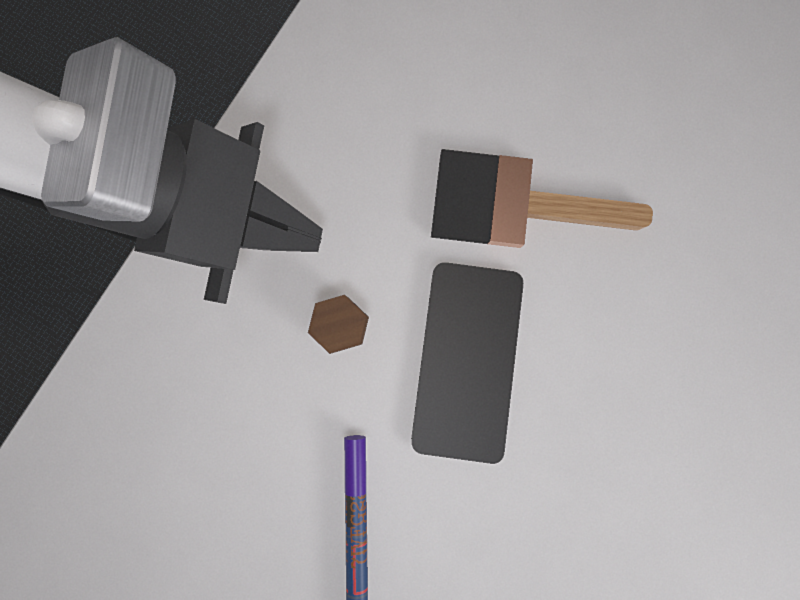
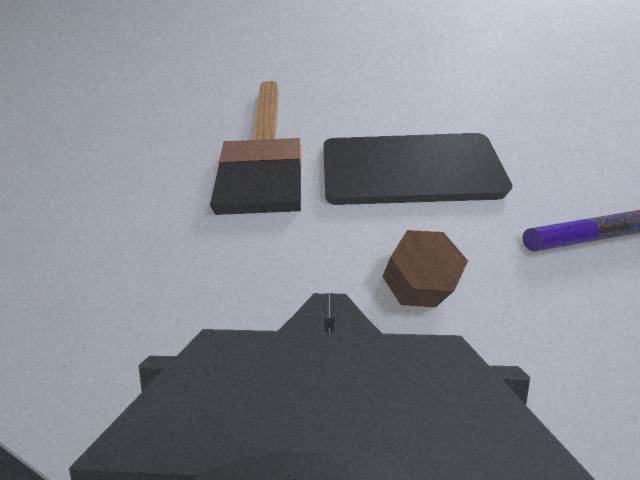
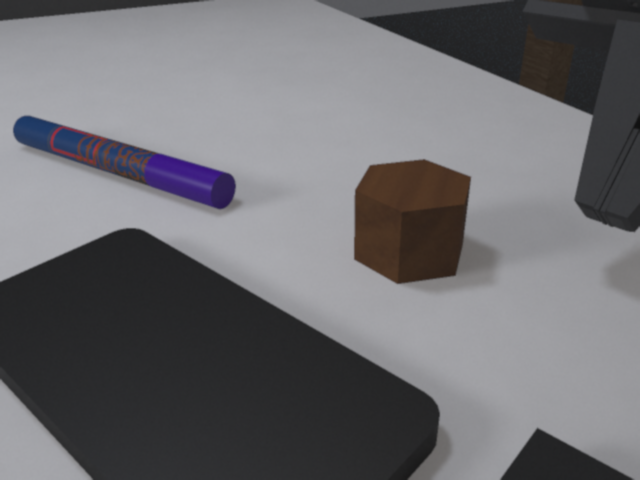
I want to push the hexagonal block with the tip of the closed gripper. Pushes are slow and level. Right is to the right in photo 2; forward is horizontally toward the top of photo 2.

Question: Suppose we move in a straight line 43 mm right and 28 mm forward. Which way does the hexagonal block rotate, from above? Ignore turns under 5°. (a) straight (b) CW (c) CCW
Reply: b
